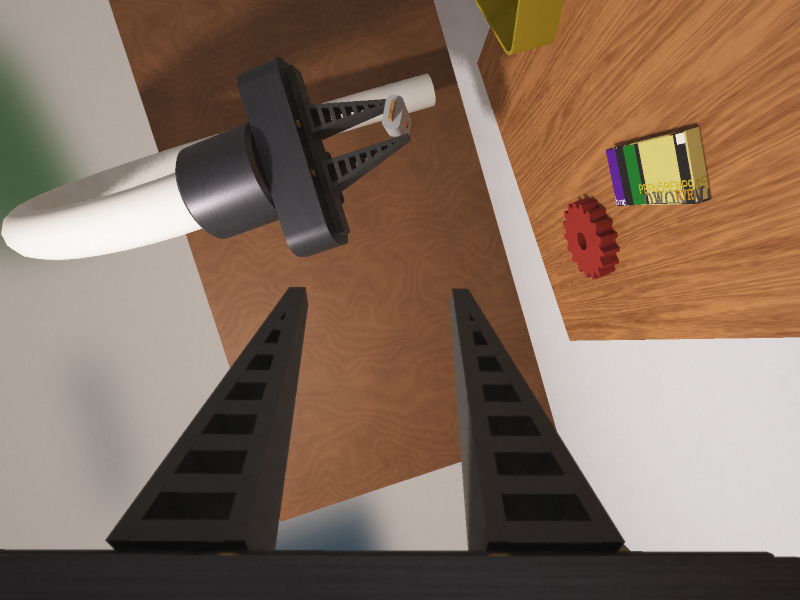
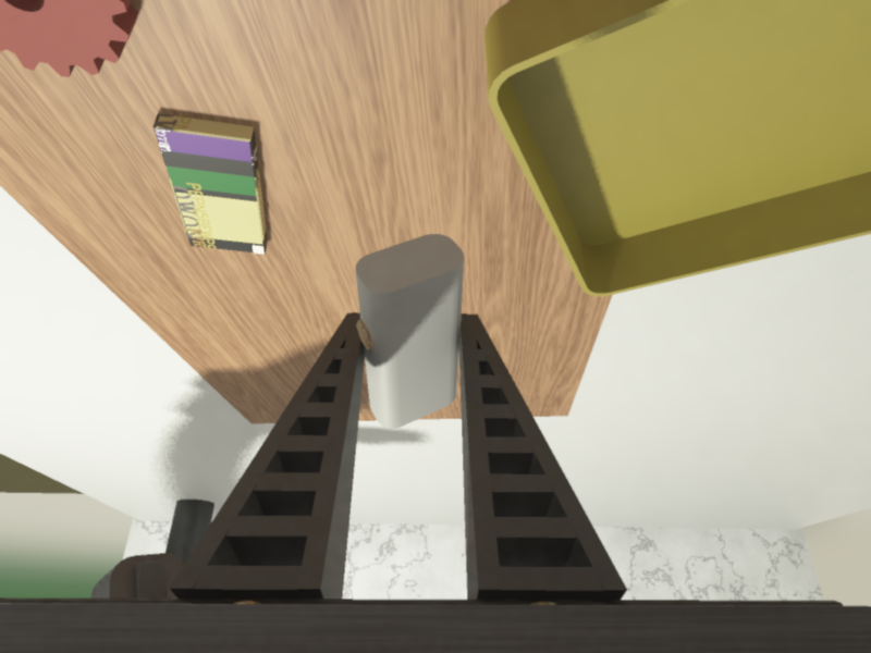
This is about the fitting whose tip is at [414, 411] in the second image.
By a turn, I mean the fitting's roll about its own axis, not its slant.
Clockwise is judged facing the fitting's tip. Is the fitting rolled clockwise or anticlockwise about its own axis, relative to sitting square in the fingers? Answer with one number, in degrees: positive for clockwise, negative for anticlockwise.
29
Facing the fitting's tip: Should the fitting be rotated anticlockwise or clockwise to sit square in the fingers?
Anticlockwise
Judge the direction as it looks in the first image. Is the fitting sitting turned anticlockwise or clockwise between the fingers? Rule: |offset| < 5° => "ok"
Clockwise
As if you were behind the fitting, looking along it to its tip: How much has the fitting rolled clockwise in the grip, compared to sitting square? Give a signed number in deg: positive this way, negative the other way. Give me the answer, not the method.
-29
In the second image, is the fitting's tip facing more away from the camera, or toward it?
Away
